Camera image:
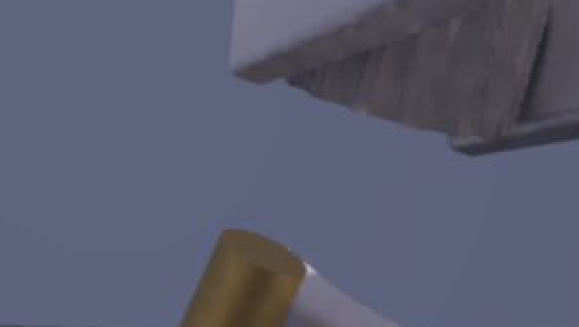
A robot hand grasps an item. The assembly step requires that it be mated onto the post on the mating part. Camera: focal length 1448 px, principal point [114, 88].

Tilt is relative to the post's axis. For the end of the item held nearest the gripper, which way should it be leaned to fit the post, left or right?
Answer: right
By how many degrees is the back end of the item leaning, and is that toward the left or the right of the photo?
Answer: 9°, toward the left.
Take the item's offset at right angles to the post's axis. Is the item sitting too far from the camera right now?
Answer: Yes
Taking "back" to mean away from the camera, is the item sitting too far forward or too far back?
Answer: too far back
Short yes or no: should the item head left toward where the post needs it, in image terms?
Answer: Yes
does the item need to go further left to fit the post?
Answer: yes
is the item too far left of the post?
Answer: no
